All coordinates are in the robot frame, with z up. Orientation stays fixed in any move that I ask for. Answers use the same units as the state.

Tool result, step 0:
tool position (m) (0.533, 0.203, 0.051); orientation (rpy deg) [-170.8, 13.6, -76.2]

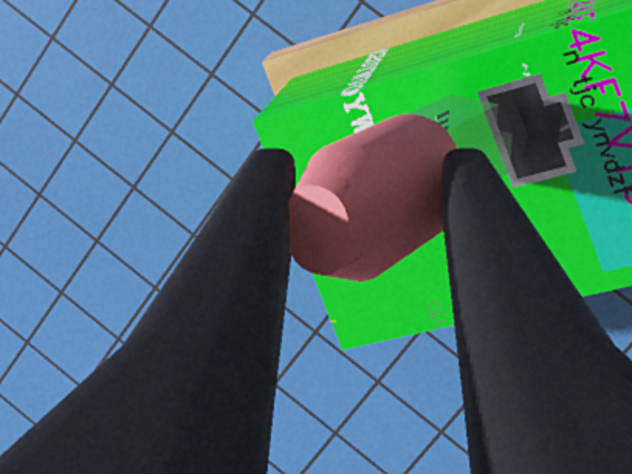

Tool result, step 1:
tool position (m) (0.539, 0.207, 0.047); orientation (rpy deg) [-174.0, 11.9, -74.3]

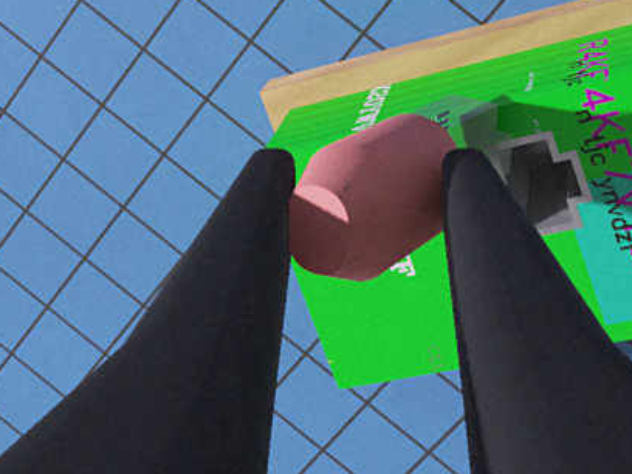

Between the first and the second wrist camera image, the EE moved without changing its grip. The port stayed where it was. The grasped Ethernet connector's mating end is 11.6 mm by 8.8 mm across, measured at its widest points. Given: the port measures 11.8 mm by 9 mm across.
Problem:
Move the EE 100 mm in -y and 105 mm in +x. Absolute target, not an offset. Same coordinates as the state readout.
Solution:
(0.644, 0.107, 0.047)

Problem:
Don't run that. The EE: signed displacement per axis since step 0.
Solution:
(0.006, 0.004, -0.004)
